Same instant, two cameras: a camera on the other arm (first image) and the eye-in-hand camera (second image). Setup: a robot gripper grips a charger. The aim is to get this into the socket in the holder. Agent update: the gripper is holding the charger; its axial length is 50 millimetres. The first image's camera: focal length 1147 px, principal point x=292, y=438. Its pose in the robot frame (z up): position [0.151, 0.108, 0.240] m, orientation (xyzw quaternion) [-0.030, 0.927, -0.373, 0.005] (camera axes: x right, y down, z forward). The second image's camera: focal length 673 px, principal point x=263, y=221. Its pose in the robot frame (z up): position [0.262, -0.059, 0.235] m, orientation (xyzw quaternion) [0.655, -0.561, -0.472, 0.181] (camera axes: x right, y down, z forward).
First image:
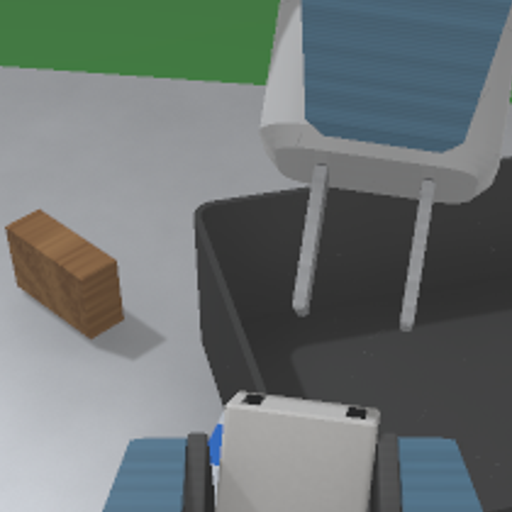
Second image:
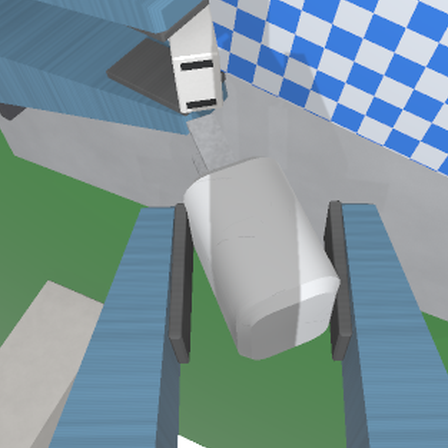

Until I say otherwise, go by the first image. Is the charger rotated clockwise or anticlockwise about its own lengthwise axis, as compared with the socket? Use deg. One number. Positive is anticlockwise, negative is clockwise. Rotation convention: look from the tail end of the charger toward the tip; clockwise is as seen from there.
0.2

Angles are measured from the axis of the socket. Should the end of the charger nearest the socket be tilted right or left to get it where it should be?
right

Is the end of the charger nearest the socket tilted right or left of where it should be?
left

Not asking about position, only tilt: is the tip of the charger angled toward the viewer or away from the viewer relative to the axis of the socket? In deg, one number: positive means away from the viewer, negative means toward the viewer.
-12.5

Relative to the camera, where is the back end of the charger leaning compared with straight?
Away from the camera

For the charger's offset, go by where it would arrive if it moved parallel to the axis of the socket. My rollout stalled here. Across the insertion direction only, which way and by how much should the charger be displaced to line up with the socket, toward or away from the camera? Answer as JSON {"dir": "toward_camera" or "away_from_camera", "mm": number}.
{"dir": "away_from_camera", "mm": 1.5}

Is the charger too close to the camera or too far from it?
Too close
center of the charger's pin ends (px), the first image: x=352, y=320
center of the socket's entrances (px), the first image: x=305, y=406
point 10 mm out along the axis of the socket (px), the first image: x=314, y=324
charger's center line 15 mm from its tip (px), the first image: x=372, y=196
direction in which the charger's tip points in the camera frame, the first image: [-0.16, 0.99, -0.01]
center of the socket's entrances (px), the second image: x=199, y=85
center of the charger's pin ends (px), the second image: x=201, y=136
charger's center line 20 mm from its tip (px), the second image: x=234, y=206
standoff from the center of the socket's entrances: 11.1 mm
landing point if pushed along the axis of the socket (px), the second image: x=195, y=99
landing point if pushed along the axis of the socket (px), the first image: x=341, y=412

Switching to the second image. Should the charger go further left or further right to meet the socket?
right

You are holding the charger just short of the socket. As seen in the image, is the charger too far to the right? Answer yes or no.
No
